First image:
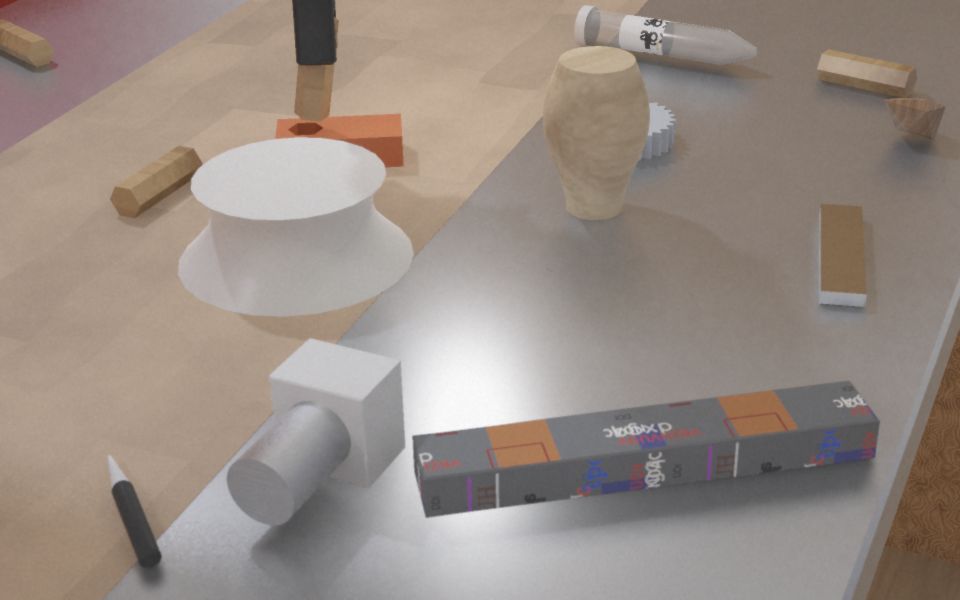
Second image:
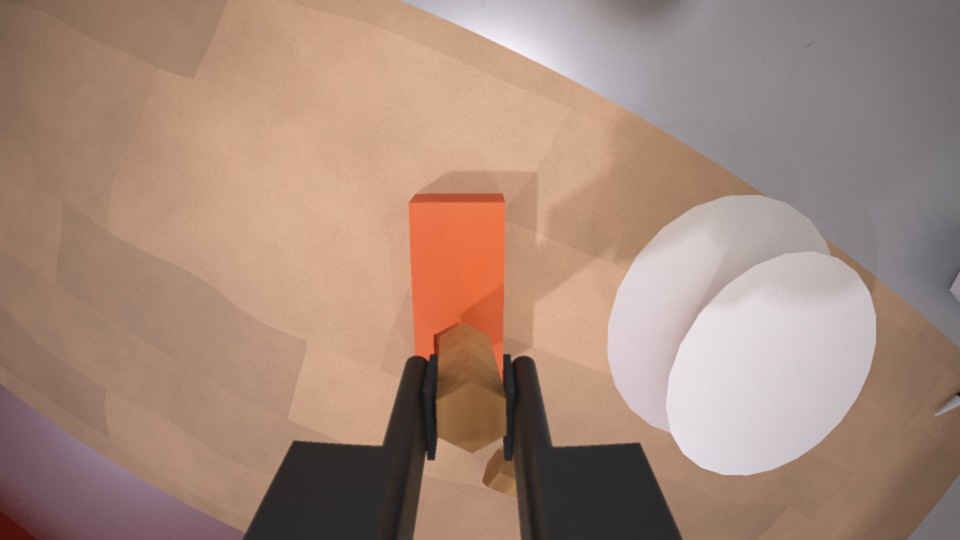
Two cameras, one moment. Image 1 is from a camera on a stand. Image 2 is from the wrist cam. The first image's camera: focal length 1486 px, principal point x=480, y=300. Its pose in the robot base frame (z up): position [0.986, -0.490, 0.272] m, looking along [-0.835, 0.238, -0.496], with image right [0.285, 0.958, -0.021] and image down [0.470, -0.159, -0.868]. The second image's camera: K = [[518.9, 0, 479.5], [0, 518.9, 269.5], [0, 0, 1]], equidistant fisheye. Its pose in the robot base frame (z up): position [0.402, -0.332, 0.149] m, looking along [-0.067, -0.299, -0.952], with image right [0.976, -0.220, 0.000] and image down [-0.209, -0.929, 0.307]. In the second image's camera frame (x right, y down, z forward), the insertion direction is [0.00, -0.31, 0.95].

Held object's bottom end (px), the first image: x=311, y=114

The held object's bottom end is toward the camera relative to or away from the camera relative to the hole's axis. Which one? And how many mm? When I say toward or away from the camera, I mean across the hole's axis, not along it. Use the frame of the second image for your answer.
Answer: Toward, 3.5 mm

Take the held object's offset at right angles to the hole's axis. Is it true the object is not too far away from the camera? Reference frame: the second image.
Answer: Yes
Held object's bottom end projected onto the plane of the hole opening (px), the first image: x=313, y=130
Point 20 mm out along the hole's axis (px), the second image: x=454, y=382
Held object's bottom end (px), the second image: x=464, y=349

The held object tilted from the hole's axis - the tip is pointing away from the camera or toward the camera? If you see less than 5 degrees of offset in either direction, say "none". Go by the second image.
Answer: Away

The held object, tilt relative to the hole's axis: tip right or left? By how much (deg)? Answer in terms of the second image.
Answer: Left, 3 degrees

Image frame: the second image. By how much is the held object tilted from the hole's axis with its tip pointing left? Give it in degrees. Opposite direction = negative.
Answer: +3
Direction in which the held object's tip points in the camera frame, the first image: [-0.14, 0.83, 0.53]
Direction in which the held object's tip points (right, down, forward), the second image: [-0.06, -0.15, 0.99]
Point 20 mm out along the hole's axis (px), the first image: x=302, y=86
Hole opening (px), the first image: x=305, y=128
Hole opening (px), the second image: x=457, y=347
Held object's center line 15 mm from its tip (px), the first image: x=314, y=82
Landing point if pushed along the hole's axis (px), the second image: x=465, y=337

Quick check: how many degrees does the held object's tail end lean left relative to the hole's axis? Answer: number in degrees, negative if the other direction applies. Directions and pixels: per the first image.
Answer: -9
